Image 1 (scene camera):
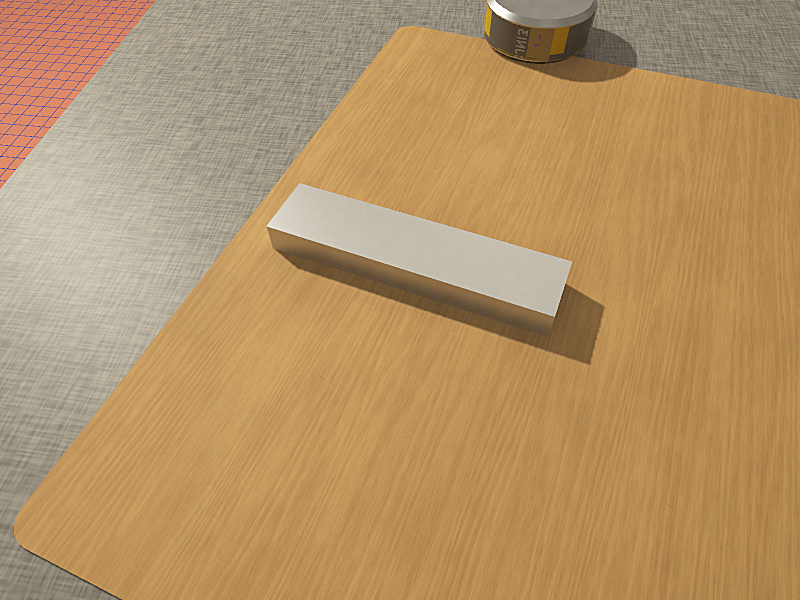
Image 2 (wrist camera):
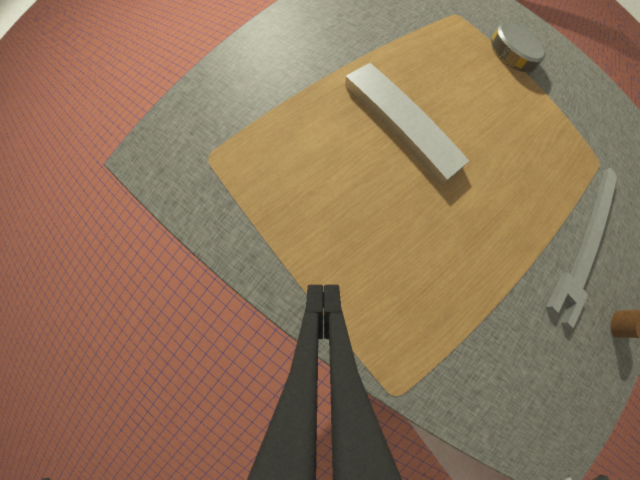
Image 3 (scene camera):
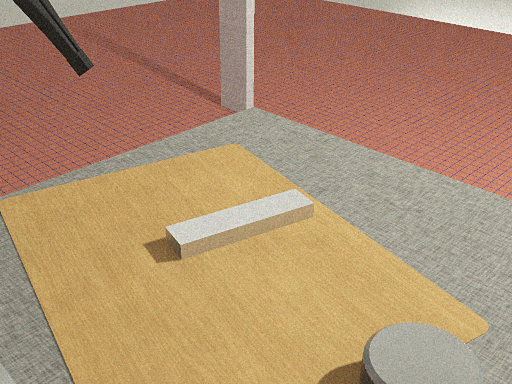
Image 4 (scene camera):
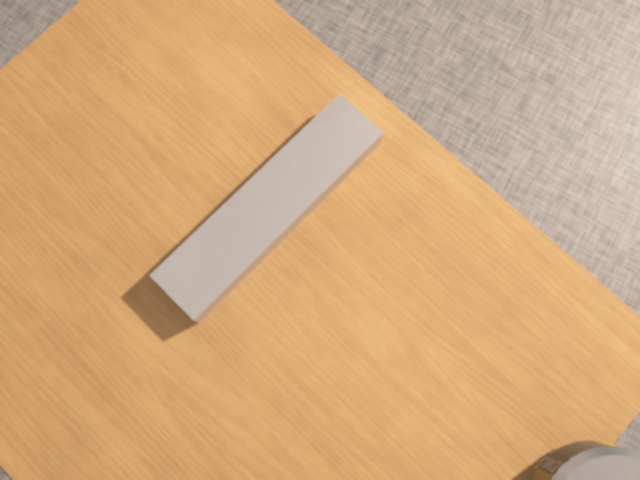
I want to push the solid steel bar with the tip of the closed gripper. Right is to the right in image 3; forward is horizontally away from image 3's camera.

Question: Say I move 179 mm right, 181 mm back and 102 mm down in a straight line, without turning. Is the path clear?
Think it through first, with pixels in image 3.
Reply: Path of the gripper's tip: (86, 71) to (238, 233)
Height above the table: 140 mm to 38 mm
Nothing is in the way.
Answer: Yes
